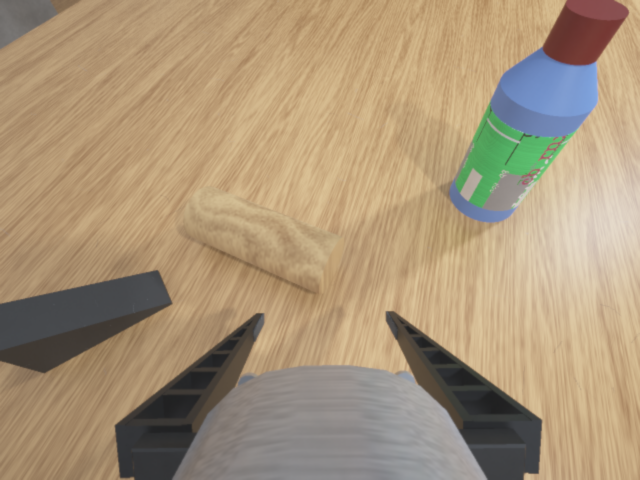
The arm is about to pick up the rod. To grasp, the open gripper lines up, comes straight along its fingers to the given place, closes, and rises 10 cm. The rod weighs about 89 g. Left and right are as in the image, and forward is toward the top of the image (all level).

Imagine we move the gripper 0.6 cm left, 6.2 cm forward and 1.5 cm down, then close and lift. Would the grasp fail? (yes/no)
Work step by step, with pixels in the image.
Open fingertips: [267, 237] and [362, 235]
Their height above the table: 3.4 cm
Way in: a finger hits the rod at [265, 242].
Answer: yes

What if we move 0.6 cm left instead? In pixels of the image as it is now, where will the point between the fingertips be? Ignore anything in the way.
[313, 316]
